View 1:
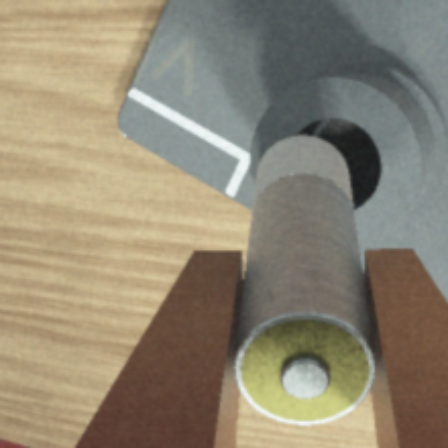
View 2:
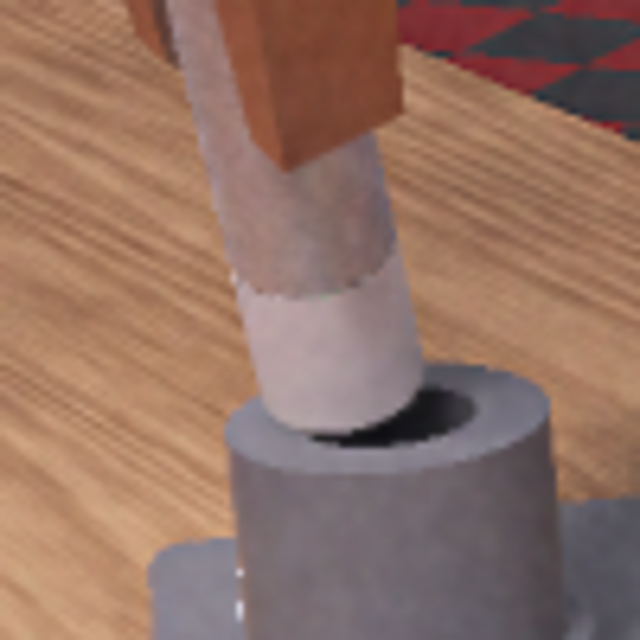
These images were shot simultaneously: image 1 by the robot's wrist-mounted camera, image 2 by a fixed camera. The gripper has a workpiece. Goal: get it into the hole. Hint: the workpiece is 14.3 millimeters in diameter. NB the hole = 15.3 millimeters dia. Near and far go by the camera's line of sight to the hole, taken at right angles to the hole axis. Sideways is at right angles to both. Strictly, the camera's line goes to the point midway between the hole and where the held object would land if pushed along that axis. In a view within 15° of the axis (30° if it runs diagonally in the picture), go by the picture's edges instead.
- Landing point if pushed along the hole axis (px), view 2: x=345, y=408
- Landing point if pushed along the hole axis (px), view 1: x=306, y=175
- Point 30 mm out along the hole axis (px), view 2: x=354, y=78
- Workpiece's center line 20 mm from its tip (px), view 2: x=301, y=199
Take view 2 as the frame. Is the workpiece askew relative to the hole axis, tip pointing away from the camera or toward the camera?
Away
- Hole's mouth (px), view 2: x=386, y=416
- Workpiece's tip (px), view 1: x=302, y=177
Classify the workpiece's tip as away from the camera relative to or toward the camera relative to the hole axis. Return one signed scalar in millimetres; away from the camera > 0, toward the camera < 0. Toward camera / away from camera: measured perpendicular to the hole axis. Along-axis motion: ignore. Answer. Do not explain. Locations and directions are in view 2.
3.1
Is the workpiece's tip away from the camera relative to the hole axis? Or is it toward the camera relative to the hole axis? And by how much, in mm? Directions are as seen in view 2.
Away, 3.1 mm
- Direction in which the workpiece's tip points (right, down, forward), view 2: [0.18, 0.78, 0.60]
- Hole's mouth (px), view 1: x=333, y=166
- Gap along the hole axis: 2.4 mm
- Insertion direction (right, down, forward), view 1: [0.23, -0.06, 0.97]
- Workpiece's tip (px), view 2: x=343, y=381
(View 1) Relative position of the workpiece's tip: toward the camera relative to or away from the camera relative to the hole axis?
Away
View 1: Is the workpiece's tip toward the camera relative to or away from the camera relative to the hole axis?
Away
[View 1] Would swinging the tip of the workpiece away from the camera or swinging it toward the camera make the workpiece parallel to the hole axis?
Toward
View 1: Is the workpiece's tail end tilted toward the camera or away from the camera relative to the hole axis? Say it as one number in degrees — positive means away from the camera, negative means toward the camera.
-6
